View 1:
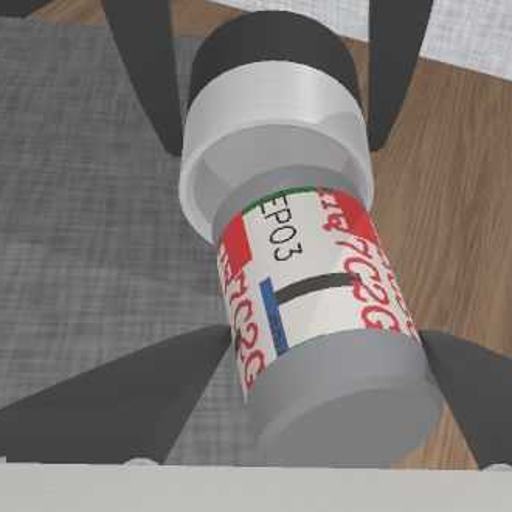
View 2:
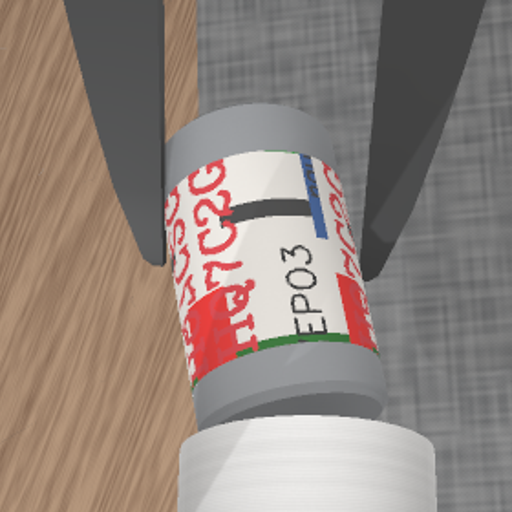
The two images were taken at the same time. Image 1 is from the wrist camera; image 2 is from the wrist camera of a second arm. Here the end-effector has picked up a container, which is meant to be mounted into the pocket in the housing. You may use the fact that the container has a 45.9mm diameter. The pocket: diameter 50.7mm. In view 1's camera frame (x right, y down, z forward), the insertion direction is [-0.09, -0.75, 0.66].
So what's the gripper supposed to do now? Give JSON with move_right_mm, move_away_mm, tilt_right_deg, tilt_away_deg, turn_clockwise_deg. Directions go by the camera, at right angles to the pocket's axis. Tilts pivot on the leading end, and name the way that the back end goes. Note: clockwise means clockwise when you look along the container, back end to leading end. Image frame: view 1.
{"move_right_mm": -2.8, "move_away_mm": -2.2, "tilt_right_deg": -11, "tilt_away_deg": 0, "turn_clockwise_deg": 0}
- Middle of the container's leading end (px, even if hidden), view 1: (288, 220)
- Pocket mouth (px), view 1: (277, 196)
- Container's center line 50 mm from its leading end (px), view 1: (328, 354)
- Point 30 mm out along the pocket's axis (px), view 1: (279, 271)
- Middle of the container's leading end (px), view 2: (295, 426)
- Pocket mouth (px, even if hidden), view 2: (307, 455)
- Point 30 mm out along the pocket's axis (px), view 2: (307, 336)
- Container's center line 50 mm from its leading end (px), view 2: (260, 240)
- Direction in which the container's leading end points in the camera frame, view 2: [0.18, 0.95, -0.26]
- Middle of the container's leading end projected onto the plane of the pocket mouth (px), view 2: (295, 458)
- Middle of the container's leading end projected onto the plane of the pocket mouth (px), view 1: (287, 202)
